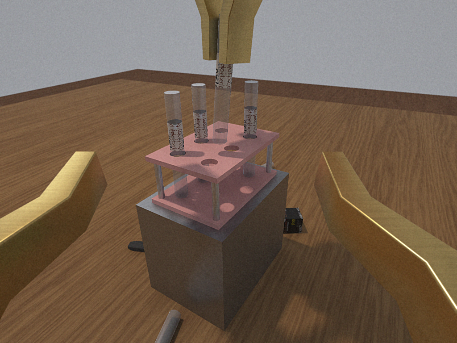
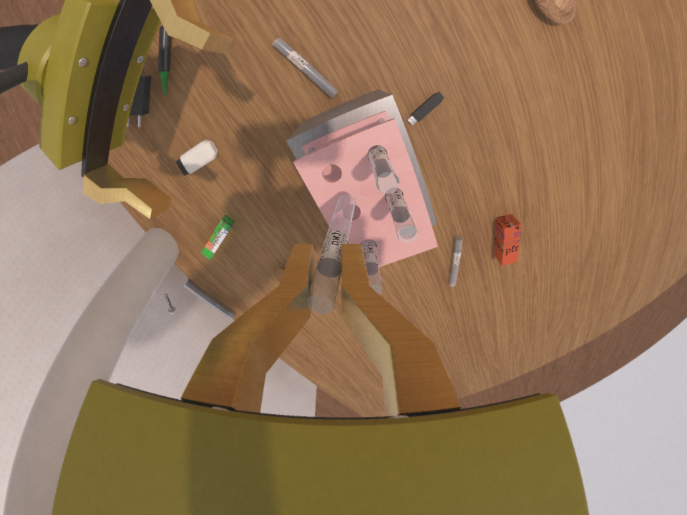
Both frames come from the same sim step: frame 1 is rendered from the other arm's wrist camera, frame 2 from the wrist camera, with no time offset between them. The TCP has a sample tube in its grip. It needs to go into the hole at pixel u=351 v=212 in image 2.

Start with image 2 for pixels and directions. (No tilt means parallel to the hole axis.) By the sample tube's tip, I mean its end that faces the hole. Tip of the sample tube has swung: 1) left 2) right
2
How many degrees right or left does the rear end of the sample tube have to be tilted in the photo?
7° right.
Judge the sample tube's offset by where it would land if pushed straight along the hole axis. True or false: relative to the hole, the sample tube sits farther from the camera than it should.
False
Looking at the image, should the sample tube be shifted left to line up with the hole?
No
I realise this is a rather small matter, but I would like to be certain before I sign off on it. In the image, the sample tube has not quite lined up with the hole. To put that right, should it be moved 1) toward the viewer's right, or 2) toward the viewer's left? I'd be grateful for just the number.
1
